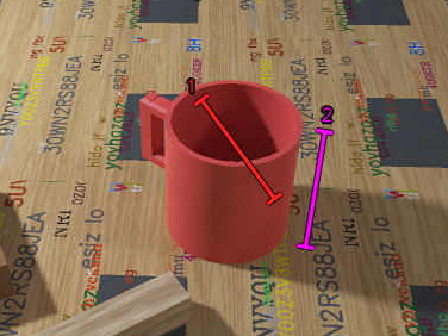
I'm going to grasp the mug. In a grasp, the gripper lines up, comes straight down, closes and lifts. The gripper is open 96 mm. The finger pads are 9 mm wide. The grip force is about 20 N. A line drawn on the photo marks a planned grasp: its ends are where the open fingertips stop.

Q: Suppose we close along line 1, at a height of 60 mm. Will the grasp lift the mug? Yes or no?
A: Yes
